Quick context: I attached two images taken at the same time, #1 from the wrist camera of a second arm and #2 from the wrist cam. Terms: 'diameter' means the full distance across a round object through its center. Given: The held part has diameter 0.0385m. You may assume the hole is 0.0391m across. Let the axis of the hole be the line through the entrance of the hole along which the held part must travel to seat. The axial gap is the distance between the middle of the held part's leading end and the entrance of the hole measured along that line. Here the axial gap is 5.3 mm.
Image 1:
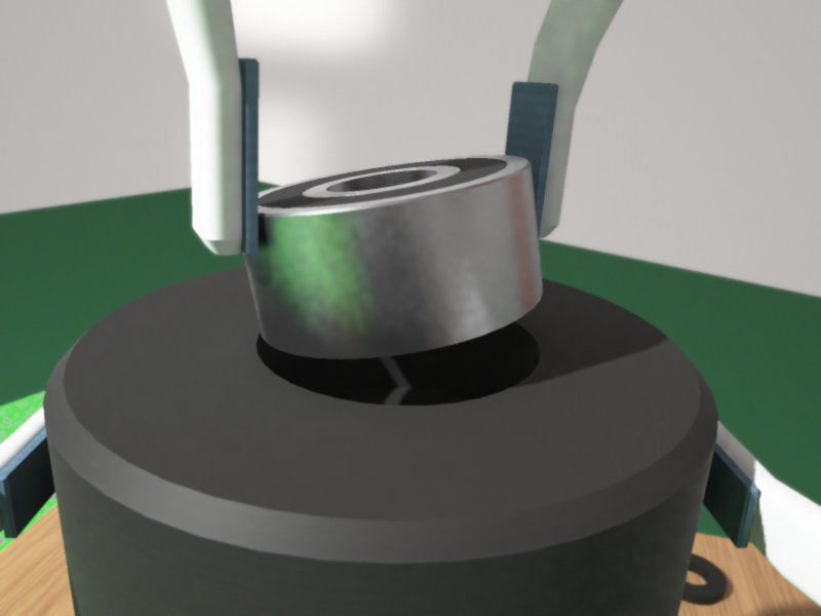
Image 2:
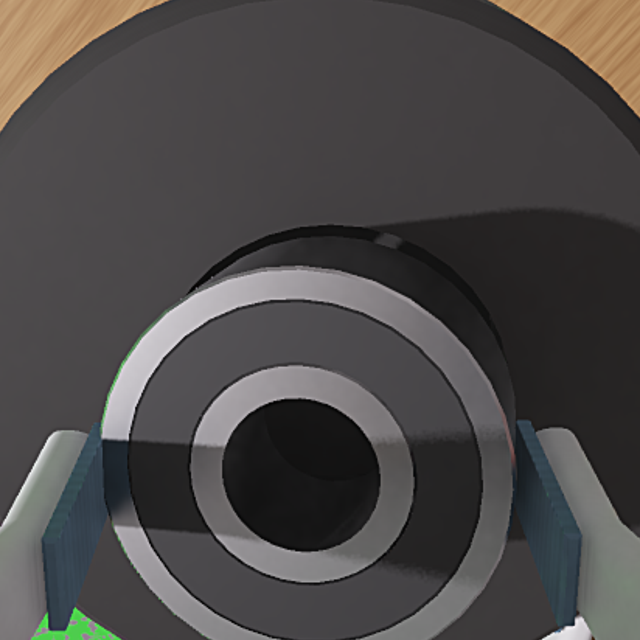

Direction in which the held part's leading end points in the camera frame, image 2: [0.16, -0.17, 0.97]
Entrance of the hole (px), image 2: x=332, y=394
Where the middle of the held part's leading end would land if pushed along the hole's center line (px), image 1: x=399, y=339
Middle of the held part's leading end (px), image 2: x=331, y=415
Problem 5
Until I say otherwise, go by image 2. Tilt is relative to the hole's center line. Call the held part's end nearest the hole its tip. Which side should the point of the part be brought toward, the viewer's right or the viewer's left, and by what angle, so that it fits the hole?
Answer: The viewer's left, 9°
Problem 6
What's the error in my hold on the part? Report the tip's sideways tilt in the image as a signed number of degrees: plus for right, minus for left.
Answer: 9°
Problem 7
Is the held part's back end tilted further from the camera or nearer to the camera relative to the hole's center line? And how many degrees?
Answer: 7 degrees nearer
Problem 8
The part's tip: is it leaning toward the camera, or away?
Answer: away
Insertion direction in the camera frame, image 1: [-0.04, 0.94, 0.34]
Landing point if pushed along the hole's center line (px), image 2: x=333, y=394
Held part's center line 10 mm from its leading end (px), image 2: x=314, y=448
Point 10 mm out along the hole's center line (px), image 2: x=329, y=436
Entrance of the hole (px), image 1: x=399, y=339
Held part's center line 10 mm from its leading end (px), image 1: x=389, y=232
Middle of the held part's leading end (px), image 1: x=400, y=303
